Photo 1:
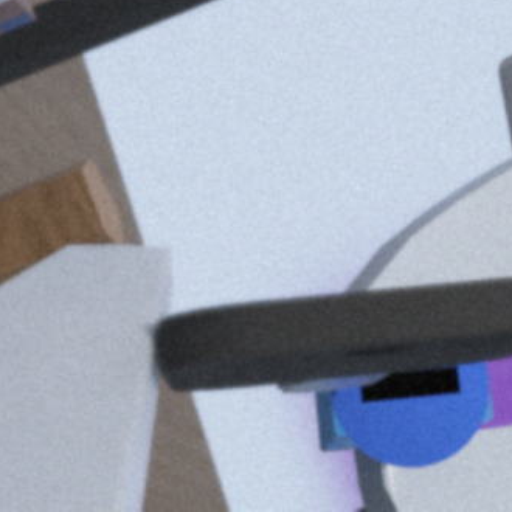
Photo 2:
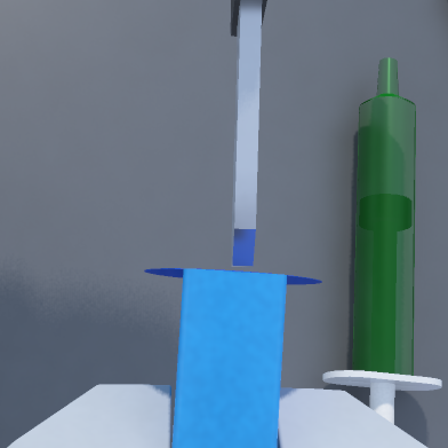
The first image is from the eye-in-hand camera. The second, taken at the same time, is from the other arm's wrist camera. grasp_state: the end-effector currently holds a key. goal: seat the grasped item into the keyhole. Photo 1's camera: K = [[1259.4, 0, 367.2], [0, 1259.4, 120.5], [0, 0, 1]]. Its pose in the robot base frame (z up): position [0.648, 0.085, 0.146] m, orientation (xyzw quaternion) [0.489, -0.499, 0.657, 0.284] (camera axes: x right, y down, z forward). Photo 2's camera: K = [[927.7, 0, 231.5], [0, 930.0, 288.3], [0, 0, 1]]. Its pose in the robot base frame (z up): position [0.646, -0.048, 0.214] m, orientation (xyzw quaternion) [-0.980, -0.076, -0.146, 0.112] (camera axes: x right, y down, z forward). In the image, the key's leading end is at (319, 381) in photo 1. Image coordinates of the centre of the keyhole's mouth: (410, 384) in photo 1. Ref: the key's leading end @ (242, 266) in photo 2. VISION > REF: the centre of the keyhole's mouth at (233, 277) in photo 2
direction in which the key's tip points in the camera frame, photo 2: [-0.03, 1.00, -0.03]
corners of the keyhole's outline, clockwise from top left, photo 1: (359, 375), (457, 366), (461, 393), (361, 403)
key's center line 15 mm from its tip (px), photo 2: (246, 100)
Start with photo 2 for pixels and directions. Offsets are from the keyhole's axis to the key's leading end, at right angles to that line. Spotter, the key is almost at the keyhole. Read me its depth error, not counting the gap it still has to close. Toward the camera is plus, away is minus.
-8 mm
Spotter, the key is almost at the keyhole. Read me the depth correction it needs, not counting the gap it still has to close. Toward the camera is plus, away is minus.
+8 mm
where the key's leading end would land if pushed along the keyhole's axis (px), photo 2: (241, 283)
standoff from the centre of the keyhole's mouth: 2 mm
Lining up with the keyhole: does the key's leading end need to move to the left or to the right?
left
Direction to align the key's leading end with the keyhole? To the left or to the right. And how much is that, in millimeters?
1 mm left
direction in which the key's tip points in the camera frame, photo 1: [-0.11, 0.27, 0.96]
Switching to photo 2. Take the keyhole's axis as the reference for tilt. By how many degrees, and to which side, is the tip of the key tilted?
2° to the right
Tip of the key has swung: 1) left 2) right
2
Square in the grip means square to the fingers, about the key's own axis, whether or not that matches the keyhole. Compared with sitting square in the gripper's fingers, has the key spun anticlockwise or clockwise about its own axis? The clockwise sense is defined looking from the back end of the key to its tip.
anticlockwise
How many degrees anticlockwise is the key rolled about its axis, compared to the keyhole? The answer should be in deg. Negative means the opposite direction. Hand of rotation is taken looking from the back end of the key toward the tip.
0
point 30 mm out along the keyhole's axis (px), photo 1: (462, 338)
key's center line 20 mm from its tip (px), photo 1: (339, 361)
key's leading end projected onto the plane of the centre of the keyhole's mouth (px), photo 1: (318, 382)
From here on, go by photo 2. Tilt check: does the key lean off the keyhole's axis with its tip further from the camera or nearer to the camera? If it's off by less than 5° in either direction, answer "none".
none
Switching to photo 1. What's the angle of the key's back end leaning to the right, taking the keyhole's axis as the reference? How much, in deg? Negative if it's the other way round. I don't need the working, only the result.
+1
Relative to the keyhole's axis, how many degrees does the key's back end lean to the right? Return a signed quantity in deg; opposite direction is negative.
+1
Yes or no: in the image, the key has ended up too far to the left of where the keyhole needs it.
Yes
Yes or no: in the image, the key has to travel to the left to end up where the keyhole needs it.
No
